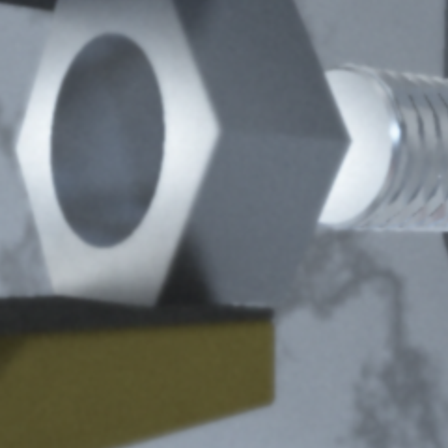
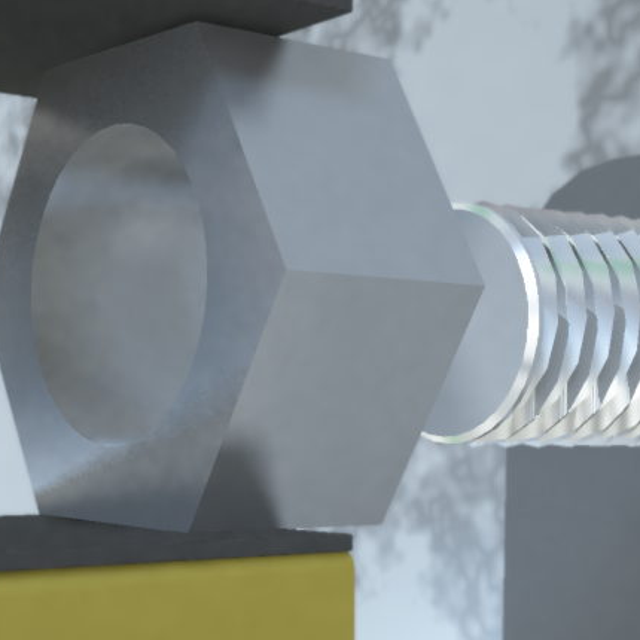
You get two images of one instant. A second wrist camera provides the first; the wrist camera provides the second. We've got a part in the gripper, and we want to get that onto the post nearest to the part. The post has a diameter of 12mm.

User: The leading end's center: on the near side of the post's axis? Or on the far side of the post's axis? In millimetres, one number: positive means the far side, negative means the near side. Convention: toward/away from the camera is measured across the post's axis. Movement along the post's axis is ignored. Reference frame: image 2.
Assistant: -0.5
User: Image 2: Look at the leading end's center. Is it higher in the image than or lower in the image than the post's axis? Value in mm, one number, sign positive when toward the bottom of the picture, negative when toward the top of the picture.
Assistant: -0.7
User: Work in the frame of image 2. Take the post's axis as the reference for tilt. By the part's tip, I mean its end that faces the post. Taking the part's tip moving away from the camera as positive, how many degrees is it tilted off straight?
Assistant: 2°
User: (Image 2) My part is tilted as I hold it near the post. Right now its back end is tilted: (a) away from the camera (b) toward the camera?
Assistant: b
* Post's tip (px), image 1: [331, 147]
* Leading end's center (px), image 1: [233, 150]
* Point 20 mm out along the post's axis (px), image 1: [99, 127]
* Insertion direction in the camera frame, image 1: [0.78, 0.00, 0.62]
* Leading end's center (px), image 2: [304, 299]
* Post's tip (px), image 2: [445, 323]
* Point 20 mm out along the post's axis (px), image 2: [81, 303]
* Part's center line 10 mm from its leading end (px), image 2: [115, 286]
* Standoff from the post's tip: 8.9 mm
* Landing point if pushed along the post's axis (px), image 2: [452, 308]
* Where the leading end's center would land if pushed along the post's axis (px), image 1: [326, 157]
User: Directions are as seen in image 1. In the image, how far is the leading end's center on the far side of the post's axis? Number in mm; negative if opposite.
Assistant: 0.4
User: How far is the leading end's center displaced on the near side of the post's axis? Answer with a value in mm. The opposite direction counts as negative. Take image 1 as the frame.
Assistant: -0.4
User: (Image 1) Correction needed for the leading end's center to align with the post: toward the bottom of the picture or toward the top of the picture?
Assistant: Up
